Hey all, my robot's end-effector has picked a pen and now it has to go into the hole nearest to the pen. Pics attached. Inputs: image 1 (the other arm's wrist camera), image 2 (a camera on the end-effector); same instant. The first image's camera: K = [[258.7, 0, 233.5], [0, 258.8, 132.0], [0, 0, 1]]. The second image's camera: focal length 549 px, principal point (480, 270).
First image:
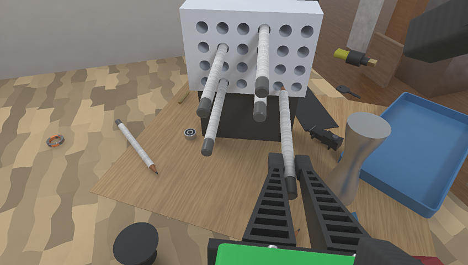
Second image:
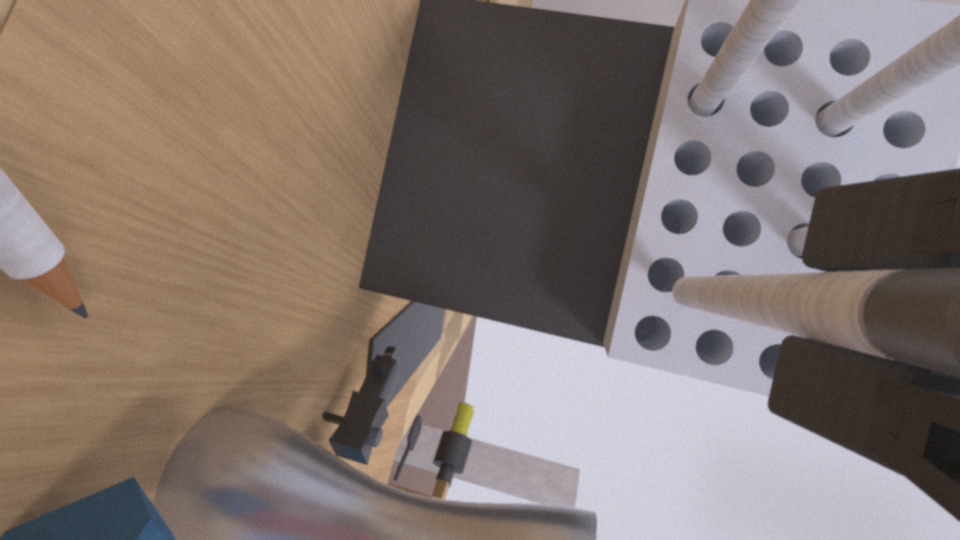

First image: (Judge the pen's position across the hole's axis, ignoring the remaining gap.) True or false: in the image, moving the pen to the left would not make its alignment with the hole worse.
True
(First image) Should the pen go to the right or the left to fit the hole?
It should go to the left.
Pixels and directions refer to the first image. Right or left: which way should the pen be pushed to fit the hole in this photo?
It should be pushed to the left.
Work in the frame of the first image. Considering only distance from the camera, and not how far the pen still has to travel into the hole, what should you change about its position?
Move it farther from the camera
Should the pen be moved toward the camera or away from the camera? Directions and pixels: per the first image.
away from the camera
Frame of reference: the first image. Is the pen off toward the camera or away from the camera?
toward the camera
